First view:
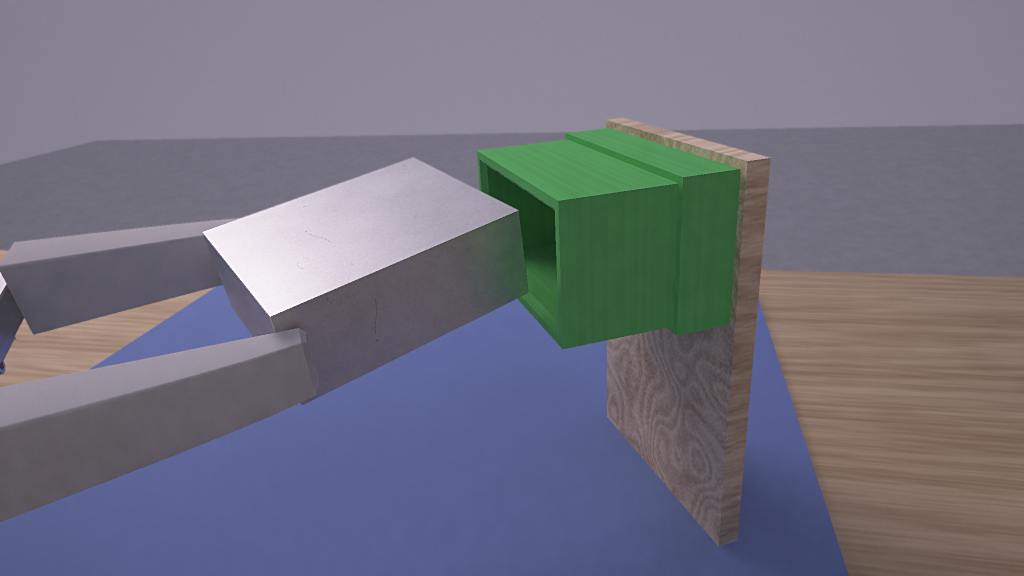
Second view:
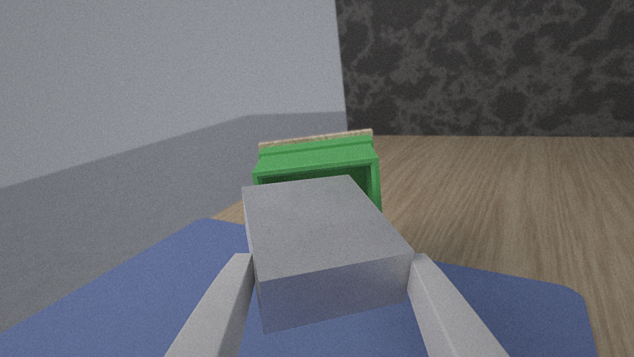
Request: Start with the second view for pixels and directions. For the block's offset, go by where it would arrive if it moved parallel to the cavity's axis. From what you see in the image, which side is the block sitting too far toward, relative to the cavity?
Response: The left
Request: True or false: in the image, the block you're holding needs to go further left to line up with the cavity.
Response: False
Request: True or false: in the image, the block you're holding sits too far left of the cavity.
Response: True
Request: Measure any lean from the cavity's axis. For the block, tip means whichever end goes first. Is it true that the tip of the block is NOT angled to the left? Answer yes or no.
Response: no
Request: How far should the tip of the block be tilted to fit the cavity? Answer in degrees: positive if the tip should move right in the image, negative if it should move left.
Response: +17°
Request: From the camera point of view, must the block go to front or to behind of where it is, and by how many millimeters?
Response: To behind, 1.6 mm
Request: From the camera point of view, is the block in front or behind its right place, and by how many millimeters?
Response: In front, 1.6 mm
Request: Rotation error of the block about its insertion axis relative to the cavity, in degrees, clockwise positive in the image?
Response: +7
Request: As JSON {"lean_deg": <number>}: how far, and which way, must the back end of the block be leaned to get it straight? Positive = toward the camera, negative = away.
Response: {"lean_deg": 5}
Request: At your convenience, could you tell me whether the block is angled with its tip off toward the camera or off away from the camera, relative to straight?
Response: Toward
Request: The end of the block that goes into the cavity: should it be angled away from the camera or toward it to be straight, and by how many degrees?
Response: Away from the camera, 5°
